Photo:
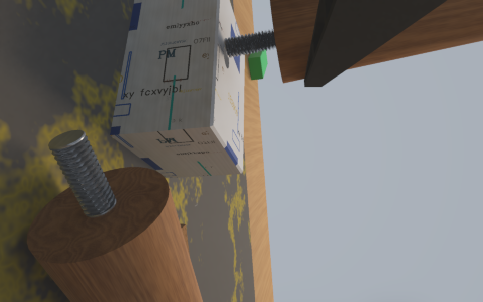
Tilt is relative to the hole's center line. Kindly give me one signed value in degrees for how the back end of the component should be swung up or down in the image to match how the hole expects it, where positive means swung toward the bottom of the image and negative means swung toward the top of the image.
+3°

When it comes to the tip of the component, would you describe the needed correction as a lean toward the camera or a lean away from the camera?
Away

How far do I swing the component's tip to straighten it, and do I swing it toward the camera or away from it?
2°, away from the camera

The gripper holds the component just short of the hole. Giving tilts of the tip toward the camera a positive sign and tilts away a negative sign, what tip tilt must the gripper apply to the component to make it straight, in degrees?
-2°

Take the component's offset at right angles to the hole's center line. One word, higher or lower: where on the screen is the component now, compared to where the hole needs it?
higher

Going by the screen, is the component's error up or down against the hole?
The error is up on the screen.

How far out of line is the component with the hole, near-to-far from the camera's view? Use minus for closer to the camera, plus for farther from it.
-3.3 mm

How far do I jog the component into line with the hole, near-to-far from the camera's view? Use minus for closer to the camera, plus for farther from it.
+3.3 mm

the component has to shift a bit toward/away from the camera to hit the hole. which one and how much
away, 3.3 mm
